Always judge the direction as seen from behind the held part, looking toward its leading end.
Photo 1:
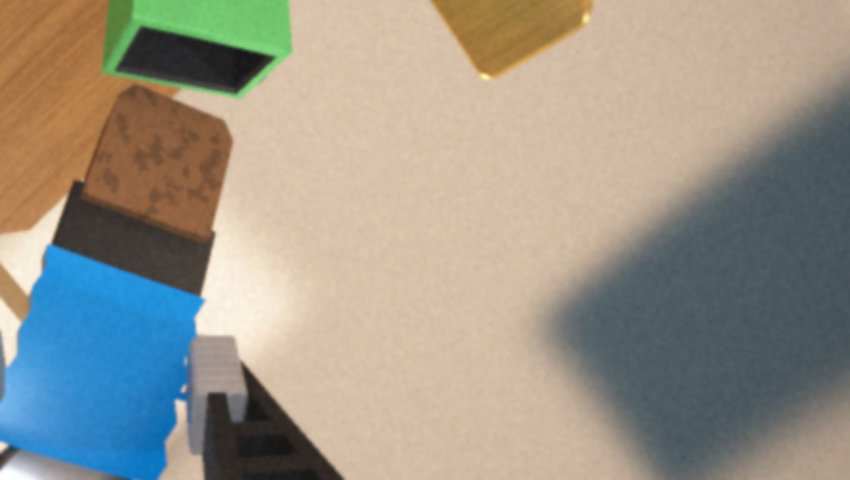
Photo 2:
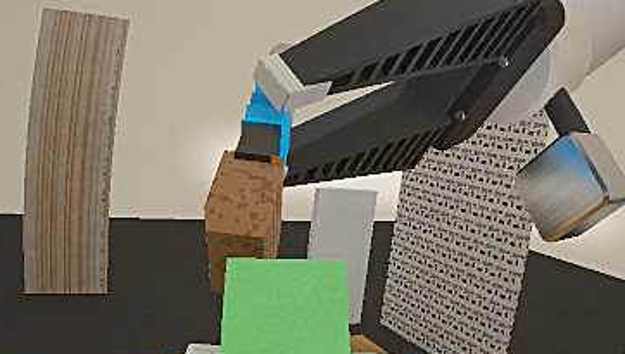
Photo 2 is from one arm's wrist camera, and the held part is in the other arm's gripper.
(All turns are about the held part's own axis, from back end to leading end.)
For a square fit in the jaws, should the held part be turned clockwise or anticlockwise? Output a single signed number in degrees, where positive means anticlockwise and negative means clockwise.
+16
